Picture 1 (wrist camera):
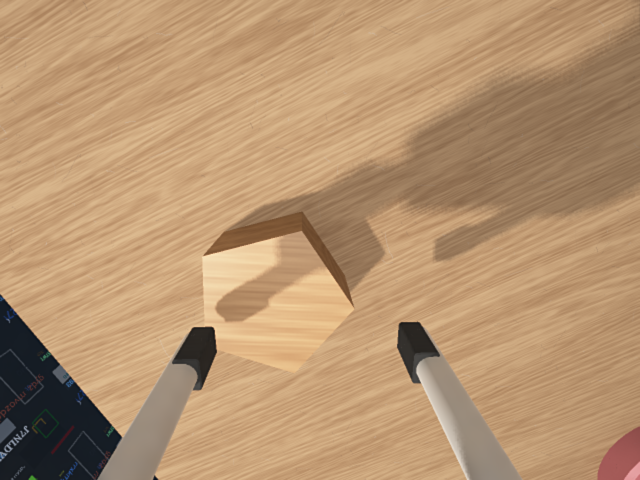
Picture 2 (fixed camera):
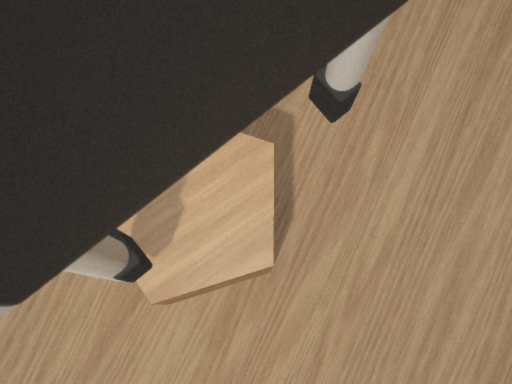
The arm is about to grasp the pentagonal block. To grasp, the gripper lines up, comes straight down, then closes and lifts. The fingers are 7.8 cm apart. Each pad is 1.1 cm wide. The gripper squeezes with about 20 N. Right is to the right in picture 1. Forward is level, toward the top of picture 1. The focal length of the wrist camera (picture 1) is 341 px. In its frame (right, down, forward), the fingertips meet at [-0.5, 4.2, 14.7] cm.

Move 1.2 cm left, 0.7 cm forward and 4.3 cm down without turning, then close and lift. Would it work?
Yes.

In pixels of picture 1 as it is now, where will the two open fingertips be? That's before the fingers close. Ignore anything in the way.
[212, 283] and [357, 280]

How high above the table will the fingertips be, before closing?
1.6 cm

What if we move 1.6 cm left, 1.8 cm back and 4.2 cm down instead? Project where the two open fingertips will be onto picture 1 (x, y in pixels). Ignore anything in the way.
[208, 326] and [348, 322]
